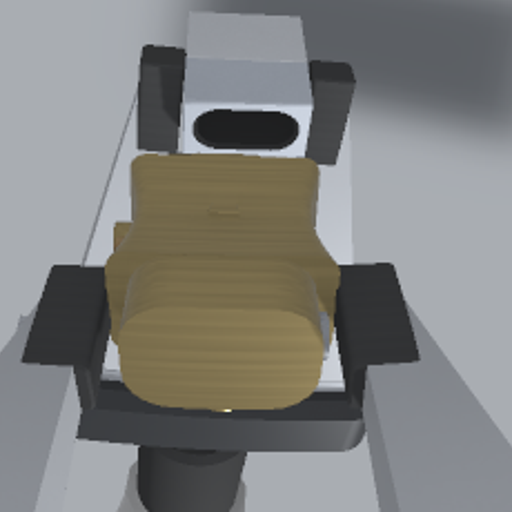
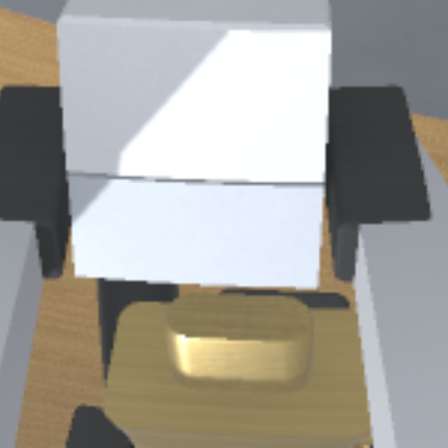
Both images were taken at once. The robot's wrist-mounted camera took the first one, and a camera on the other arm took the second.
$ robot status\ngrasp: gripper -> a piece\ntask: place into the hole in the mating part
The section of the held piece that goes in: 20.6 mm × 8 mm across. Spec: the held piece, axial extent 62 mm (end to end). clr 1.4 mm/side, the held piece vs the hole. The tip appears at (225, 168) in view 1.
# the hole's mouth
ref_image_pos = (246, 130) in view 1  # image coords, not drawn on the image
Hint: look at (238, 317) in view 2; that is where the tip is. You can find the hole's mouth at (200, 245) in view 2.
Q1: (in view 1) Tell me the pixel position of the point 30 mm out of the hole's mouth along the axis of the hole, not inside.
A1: (249, 228)
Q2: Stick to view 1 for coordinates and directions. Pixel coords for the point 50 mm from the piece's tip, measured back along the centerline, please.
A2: (221, 312)
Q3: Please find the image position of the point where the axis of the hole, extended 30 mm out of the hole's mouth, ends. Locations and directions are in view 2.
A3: (202, 399)
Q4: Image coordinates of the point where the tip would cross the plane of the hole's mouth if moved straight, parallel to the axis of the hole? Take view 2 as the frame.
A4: (239, 249)
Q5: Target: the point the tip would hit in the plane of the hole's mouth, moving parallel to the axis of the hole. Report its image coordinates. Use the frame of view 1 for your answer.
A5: (224, 131)
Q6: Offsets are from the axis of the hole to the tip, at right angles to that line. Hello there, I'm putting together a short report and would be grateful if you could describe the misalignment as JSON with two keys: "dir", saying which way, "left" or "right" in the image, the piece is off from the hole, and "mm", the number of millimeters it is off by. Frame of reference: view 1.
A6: {"dir": "left", "mm": 5}
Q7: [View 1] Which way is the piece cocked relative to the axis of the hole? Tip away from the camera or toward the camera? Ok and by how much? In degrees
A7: Away, 16.3°
